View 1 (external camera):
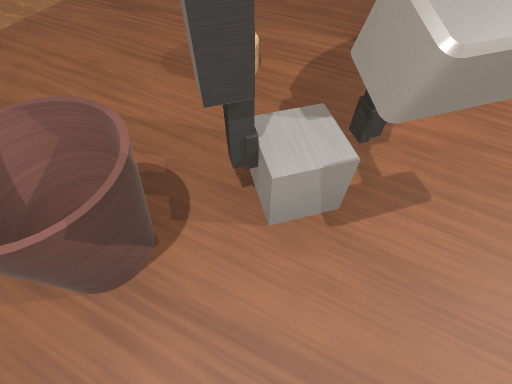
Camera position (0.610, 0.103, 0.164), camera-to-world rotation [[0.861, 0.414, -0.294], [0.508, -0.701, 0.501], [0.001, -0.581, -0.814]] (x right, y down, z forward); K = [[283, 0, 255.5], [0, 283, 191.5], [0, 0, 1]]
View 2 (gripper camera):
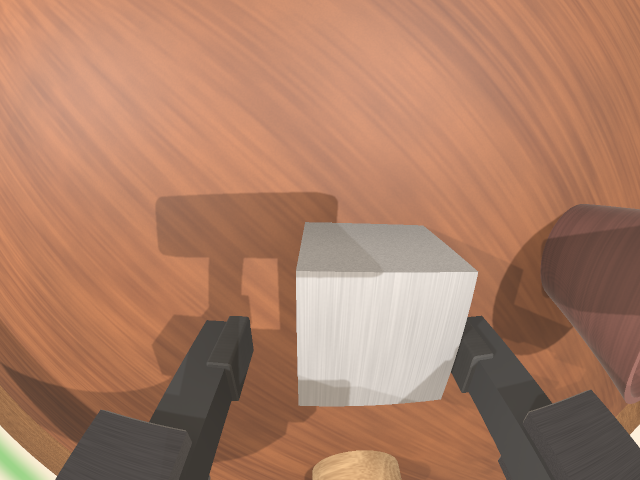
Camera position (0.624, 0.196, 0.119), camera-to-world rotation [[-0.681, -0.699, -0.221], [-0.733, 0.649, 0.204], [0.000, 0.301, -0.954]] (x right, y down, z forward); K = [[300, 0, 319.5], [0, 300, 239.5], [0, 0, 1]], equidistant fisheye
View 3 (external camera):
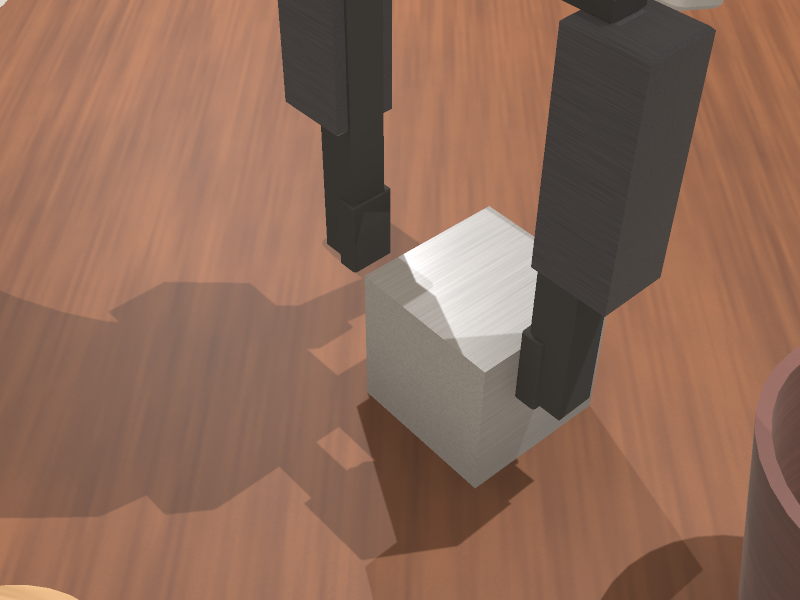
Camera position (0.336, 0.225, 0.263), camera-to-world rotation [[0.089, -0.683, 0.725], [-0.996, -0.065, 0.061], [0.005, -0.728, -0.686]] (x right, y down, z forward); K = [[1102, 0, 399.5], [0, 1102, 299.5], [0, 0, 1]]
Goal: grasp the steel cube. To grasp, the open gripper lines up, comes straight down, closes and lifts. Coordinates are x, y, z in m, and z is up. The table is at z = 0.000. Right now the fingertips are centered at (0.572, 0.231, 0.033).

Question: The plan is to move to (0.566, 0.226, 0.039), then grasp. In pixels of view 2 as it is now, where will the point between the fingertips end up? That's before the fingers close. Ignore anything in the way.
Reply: (371, 347)

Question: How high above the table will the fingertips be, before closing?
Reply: 0.039 m

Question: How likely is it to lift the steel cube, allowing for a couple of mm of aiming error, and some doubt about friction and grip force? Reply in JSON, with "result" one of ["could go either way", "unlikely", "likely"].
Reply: {"result": "likely"}

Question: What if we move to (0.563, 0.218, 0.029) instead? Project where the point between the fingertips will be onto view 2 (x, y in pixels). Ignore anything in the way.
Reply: (390, 322)

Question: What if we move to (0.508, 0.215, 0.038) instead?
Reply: (468, 399)

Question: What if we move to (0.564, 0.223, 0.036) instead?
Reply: (381, 341)

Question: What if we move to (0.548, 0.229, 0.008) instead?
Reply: (381, 331)

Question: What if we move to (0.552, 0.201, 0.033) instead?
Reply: (446, 317)

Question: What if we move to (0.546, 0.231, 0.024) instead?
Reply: (387, 358)

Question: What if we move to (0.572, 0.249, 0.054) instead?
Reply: (309, 403)
